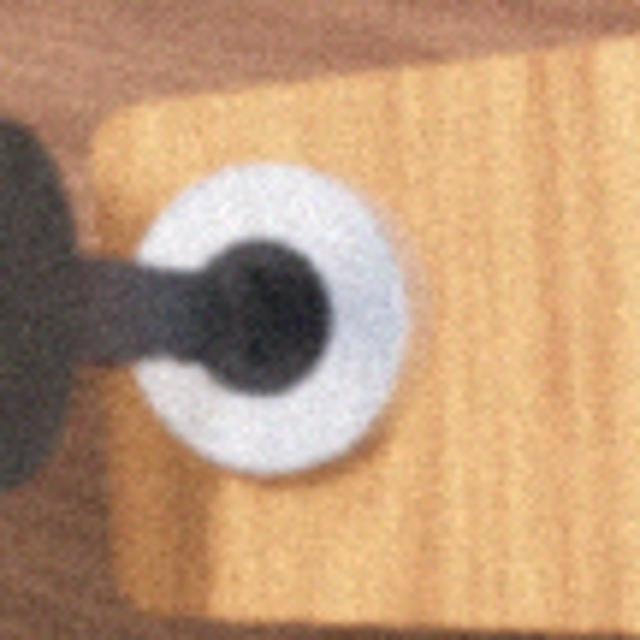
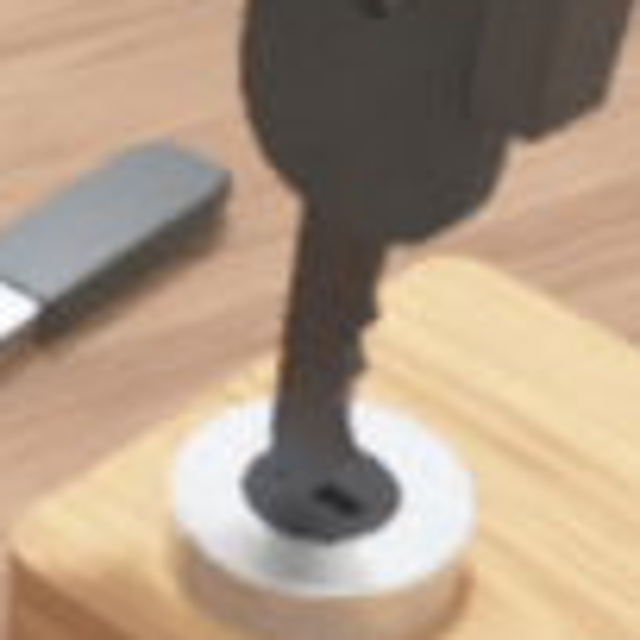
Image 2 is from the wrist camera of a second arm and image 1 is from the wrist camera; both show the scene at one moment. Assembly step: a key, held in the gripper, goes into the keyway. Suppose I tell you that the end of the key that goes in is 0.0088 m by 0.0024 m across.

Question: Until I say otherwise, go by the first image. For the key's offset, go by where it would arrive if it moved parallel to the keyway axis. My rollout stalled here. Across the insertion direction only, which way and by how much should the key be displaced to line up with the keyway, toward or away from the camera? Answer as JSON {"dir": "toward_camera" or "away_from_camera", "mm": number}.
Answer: {"dir": "toward_camera", "mm": 2.7}
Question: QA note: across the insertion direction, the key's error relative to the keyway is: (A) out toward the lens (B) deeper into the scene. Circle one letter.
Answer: B
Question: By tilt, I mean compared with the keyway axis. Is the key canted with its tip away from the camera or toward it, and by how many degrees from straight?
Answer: Tip away from the camera, 2°
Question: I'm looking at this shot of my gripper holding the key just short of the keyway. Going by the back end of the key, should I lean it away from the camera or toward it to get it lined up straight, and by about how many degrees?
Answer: Away from the camera, 2°
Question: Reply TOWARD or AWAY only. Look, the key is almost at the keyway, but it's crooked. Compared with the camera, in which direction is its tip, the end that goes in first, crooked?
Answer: AWAY
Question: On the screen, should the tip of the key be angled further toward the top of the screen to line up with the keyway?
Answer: Yes
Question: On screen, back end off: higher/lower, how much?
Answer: Higher, 2°
